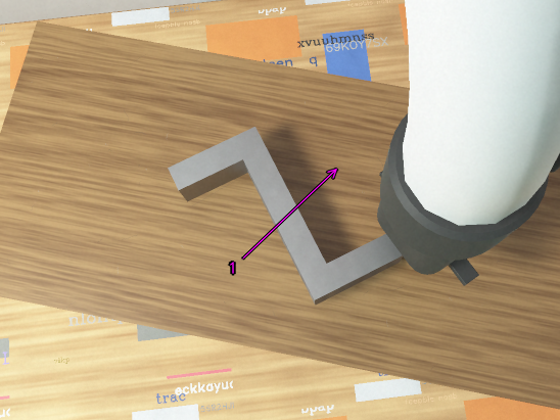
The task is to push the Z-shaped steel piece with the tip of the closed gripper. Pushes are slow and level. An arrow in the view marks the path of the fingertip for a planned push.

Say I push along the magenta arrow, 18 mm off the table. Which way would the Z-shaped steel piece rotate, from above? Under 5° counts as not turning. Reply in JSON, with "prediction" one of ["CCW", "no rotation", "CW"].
{"prediction": "CCW"}
